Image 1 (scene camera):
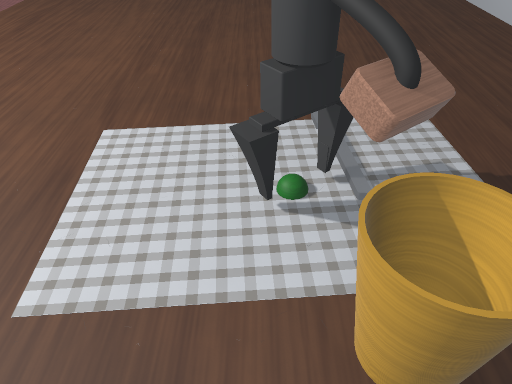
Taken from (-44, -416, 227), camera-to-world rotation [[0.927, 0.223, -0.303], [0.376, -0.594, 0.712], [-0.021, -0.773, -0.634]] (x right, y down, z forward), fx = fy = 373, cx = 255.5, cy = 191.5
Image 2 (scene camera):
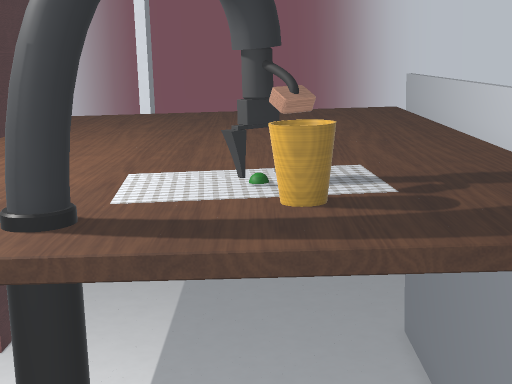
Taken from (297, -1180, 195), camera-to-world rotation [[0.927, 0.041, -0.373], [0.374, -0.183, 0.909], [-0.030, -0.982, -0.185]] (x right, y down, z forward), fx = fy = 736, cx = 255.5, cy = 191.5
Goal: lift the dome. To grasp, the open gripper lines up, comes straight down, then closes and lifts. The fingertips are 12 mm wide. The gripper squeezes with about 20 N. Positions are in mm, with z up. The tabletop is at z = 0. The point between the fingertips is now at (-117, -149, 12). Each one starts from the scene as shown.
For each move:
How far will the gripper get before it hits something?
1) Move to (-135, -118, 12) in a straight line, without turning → All the way
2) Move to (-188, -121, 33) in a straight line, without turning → All the way
